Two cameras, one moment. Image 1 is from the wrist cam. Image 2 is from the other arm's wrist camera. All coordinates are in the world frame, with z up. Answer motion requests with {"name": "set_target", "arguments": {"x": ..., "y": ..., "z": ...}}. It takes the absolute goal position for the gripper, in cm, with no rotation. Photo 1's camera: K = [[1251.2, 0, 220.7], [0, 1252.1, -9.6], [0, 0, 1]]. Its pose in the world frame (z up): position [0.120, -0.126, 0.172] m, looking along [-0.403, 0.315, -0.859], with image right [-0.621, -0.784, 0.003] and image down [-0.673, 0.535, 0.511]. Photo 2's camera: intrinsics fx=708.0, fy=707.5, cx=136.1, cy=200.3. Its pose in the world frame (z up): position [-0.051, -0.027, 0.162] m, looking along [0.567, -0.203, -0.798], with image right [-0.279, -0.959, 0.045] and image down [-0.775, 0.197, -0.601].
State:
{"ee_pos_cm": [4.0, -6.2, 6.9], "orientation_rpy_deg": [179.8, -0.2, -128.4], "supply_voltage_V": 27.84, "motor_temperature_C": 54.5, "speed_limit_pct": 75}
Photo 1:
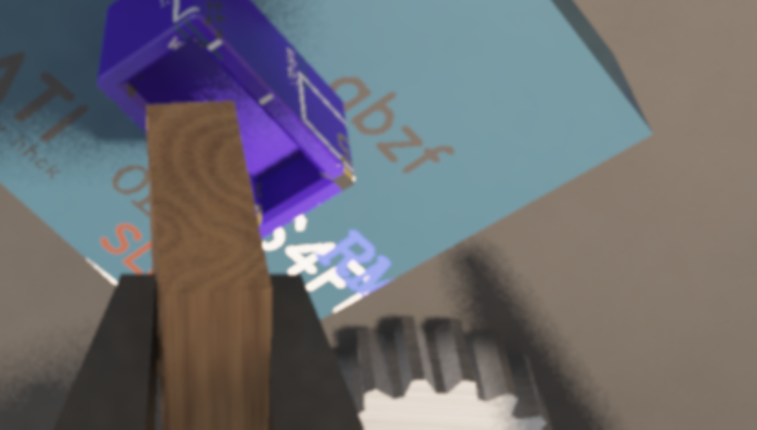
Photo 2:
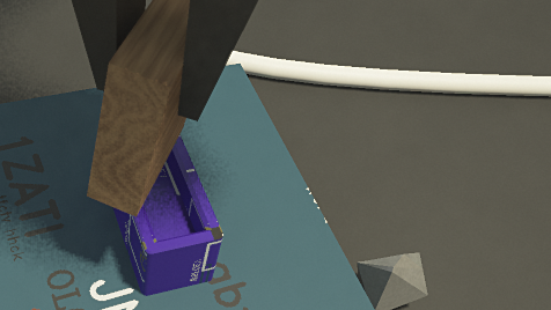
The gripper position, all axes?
[4.0, -6.2, 6.9]
